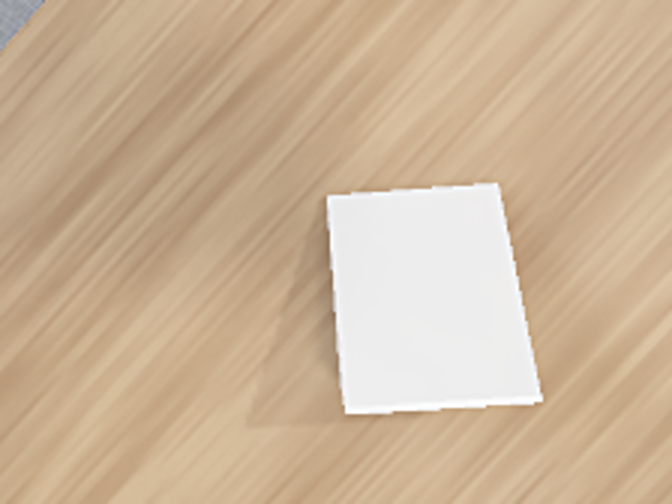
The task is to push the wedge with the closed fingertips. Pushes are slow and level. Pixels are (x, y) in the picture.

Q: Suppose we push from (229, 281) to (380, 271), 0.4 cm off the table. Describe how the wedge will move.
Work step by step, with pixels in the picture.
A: In the picture, it goes mostly right.
The center of mass is at (425, 318). Projected to the push's height, it's at (421, 314).
The push's line passes above the center of mass.
Pushing right, above the center of mass, turns it clockwise.
Answer: It slides, and turns clockwise by about 15° (seen from above).
